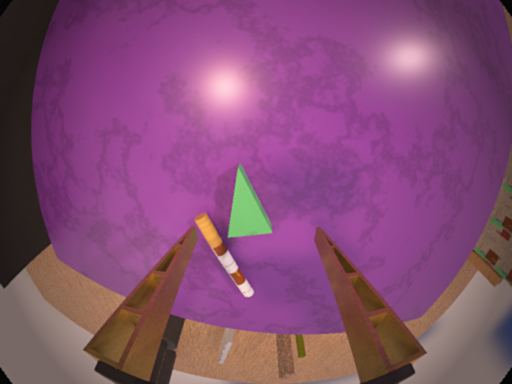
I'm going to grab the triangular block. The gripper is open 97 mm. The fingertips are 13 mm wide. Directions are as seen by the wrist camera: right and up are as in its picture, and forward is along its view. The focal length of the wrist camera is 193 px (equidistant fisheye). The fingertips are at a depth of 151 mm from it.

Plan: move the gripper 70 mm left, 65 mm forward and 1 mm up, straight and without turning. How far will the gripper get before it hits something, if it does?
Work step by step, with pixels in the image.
Path of the gripper's tip: (256, 234) to (195, 219)
Height above the table: 66 mm to 5 mm
After 72 mm, a finger hits the triangular block at (254, 229).
Answer: About 72 mm

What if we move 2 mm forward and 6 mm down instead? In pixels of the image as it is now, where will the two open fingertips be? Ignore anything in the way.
(198, 239) and (313, 240)

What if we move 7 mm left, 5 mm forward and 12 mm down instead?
(191, 244) and (304, 246)

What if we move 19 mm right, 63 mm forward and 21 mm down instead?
(230, 240) and (314, 239)

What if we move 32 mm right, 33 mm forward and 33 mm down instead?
(239, 258) and (332, 256)

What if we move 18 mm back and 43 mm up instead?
(188, 178) and (323, 179)

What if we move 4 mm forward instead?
(198, 231) and (313, 232)

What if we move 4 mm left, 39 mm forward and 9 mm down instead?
(204, 234) and (299, 235)

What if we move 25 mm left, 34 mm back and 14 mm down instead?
(151, 259) and (292, 266)
